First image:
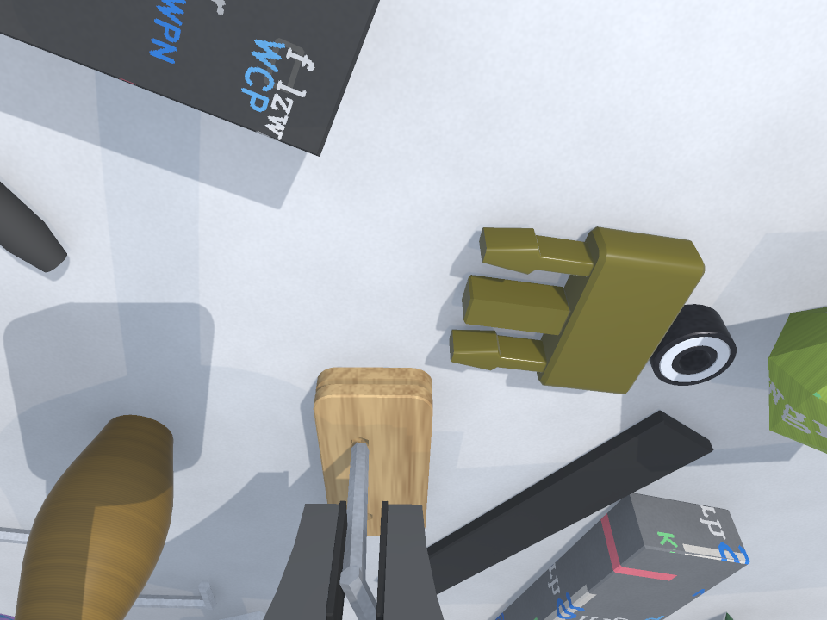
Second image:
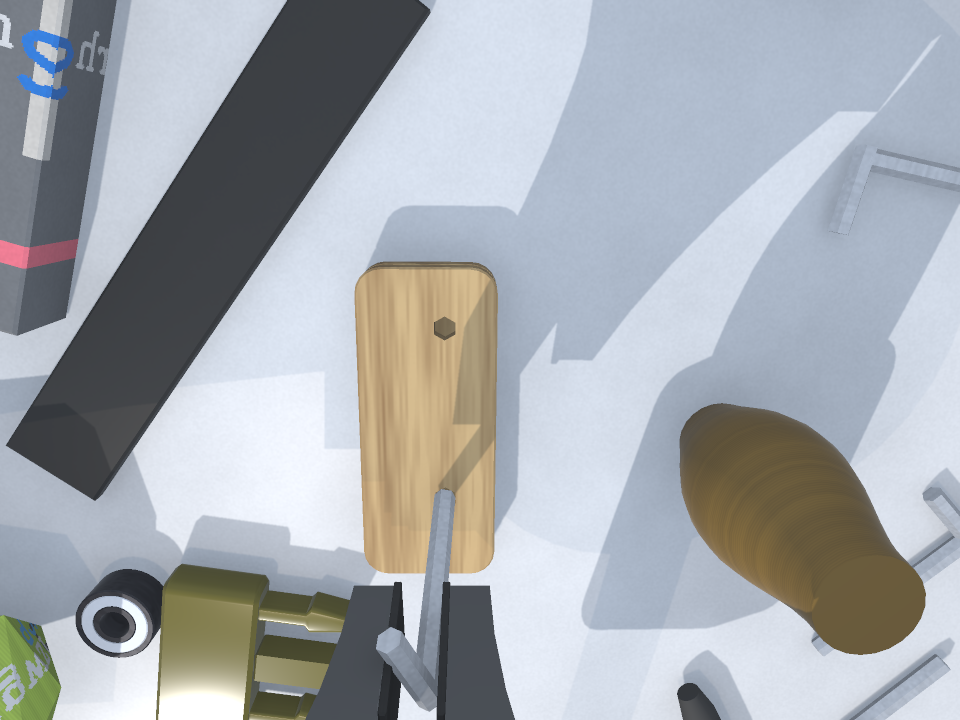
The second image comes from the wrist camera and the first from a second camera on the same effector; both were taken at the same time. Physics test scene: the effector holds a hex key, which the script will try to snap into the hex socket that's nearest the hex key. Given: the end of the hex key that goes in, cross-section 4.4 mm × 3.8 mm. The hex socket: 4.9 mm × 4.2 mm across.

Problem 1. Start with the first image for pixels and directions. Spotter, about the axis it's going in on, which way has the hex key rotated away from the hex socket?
Counterclockwise
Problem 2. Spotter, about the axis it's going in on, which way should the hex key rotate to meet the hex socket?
Clockwise
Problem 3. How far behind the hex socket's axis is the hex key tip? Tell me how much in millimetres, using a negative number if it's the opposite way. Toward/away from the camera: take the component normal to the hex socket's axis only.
1.1
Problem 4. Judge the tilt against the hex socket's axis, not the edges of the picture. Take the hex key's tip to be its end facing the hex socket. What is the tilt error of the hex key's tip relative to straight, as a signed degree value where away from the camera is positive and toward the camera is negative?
+21°
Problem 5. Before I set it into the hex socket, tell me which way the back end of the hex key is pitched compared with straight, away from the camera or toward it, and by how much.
Toward the camera by 21°
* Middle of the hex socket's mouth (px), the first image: x=360, y=442
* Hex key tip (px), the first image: x=360, y=448
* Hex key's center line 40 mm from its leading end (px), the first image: x=354, y=572
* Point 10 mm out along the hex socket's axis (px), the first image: x=357, y=478
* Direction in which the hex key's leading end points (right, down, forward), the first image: [-0.05, -0.37, 0.93]
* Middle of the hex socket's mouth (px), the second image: x=445, y=498
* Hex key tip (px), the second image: x=445, y=495
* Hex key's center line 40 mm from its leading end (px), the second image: x=427, y=675
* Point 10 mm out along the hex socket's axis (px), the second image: x=443, y=520
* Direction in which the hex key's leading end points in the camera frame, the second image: [0.03, -0.59, 0.81]
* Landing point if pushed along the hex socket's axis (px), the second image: x=445, y=493
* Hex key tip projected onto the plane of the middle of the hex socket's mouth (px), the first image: x=360, y=445
